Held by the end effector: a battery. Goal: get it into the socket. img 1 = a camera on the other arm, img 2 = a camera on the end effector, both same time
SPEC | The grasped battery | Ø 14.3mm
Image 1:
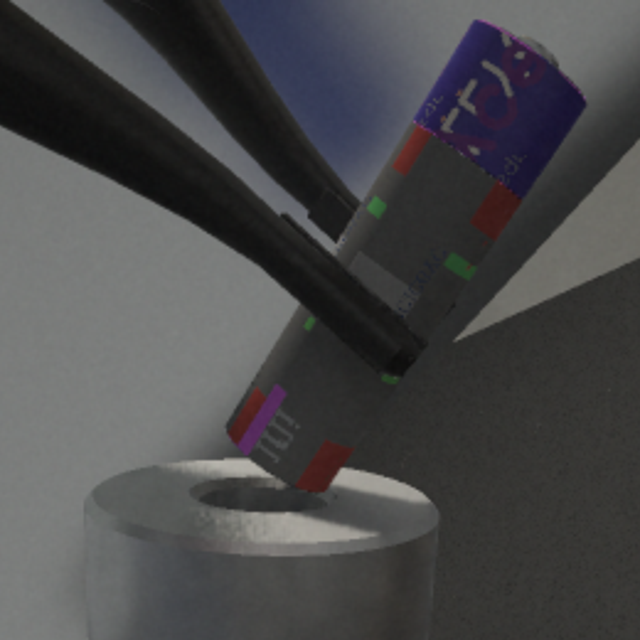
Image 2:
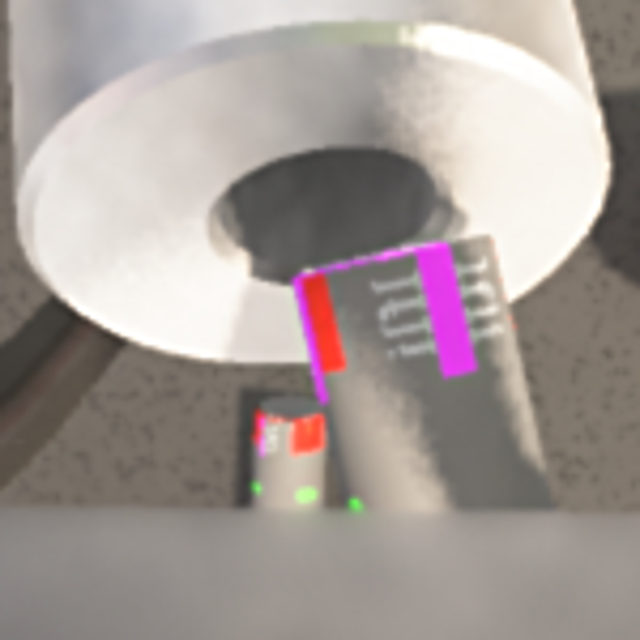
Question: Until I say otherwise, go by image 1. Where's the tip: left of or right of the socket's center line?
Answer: right
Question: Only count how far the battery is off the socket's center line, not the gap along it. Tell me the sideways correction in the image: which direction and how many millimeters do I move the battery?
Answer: Left, 1.3 mm
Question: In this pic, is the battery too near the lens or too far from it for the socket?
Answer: Too far
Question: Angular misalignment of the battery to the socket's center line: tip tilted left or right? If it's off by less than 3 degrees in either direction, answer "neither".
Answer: left
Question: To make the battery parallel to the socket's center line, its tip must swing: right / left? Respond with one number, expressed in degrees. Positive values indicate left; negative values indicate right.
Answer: -29
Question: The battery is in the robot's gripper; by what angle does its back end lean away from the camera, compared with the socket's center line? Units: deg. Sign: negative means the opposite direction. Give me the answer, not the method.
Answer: -8
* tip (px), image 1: [275, 458]
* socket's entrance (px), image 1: [263, 493]
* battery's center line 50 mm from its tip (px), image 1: [532, 61]
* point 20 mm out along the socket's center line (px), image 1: [268, 317]
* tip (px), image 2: [391, 254]
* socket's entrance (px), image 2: [332, 221]
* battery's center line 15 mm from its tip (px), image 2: [439, 463]
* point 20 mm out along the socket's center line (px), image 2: [369, 475]
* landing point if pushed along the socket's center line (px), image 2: [385, 213]
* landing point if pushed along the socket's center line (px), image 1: [275, 487]
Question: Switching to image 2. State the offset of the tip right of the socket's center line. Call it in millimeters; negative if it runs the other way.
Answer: 3.7
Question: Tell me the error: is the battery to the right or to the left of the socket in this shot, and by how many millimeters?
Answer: To the right, 3.7 millimeters
